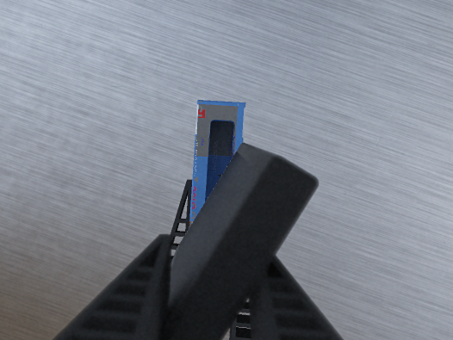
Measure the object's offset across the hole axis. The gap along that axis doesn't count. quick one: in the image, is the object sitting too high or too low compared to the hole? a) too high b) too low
b

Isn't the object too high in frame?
No

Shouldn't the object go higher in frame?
Yes

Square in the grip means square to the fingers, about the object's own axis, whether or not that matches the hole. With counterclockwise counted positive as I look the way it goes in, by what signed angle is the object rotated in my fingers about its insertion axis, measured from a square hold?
-28°

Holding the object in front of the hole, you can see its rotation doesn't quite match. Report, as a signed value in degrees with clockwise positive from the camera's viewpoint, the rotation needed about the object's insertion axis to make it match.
-28 degrees

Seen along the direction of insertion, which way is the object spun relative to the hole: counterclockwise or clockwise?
It's spun clockwise.
